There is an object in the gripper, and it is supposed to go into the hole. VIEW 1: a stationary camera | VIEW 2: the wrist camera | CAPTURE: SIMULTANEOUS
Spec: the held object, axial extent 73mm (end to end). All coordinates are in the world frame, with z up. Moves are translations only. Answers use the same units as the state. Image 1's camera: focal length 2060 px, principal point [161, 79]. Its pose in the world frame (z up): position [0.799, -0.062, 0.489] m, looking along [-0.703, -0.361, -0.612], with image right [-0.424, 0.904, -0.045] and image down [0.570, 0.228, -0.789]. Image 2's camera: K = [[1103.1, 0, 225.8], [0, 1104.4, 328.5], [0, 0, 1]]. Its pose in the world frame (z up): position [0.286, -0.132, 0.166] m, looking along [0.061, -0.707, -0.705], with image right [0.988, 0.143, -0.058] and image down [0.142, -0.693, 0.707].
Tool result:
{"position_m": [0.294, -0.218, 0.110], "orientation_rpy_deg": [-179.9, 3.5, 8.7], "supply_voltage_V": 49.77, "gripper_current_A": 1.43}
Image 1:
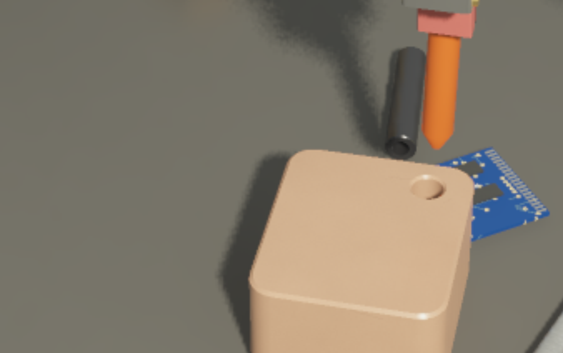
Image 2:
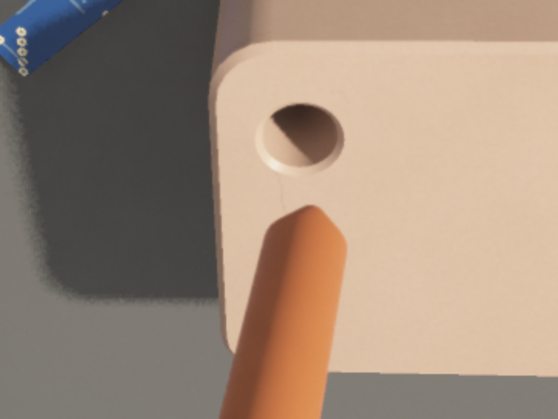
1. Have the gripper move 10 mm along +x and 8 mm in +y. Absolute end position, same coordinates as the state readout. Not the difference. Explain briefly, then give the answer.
Now at [0.294, -0.218, 0.110]
Move by [0.010, 0.008, 0.000]
x: 0.294 + 0.010 = 0.304
y: -0.218 + 0.008 = -0.210
z: 0.110 + 0.000 = 0.110
So: [0.304, -0.210, 0.110]
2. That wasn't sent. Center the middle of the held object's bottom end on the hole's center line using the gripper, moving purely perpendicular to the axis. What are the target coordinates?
[0.293, -0.221, 0.110]
